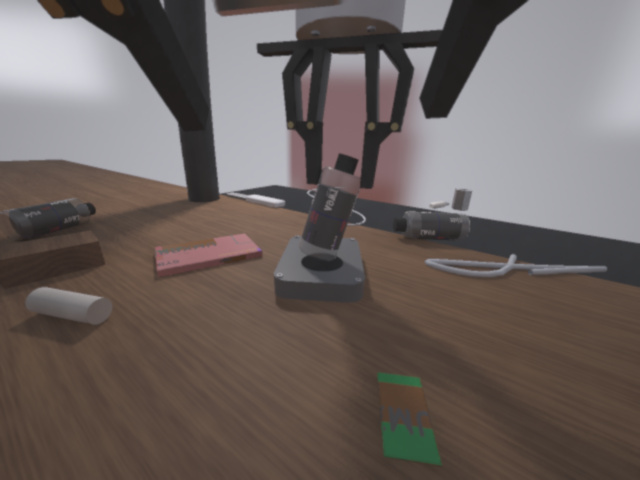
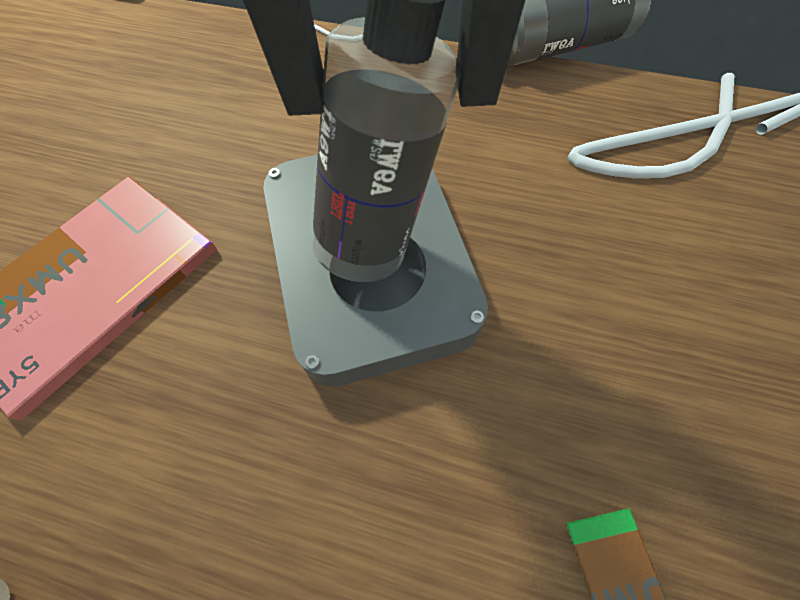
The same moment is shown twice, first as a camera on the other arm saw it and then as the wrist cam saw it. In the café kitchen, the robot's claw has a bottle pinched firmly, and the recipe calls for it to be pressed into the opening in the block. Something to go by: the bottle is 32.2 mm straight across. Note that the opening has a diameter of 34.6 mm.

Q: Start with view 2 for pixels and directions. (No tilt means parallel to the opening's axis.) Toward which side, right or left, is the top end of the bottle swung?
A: right
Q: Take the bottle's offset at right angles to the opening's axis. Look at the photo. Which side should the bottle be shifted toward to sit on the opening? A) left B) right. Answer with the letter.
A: B
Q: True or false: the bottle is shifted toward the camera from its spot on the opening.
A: False
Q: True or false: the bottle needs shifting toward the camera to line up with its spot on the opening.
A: True
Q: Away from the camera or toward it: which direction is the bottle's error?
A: Away from the camera.
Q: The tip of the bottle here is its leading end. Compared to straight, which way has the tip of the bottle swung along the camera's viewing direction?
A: Toward the camera
